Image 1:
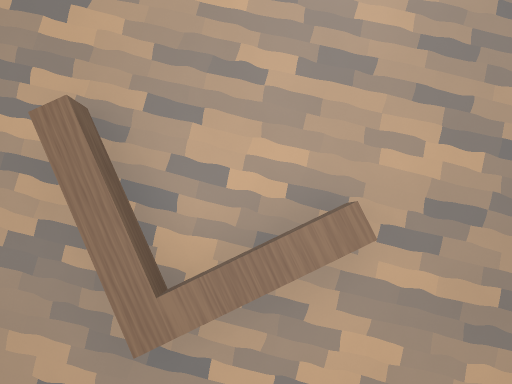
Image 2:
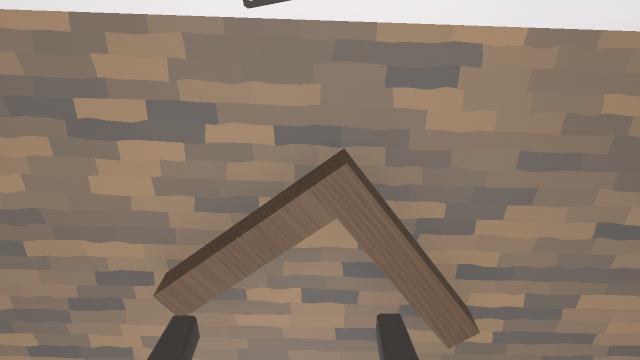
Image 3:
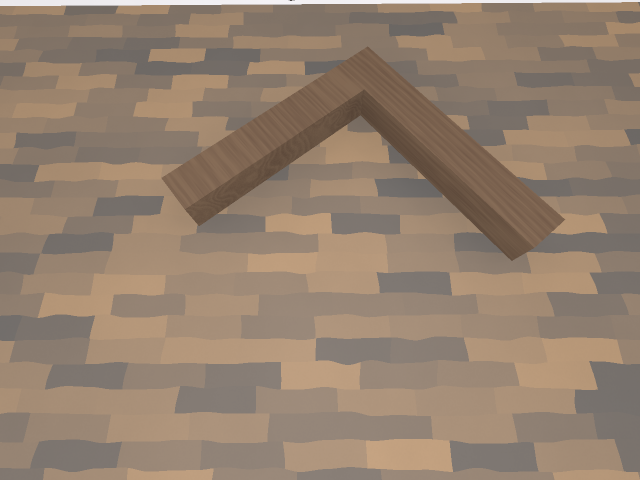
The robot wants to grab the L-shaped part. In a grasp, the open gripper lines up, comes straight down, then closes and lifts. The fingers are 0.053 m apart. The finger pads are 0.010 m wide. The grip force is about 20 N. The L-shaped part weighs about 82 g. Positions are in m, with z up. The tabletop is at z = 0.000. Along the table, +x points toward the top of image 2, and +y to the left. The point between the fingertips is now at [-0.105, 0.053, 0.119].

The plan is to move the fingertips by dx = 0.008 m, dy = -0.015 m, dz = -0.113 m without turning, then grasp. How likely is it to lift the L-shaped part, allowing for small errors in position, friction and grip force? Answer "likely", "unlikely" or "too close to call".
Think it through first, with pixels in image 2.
Open fingertips: [280, 160] and [376, 159]
Their height above the table: 0.006 m
Way in: clear.
The fingers overlap it by 0.016 m from their tips.
They meet a corner or a slope.
That's too steep for friction to hold.
Answer: unlikely
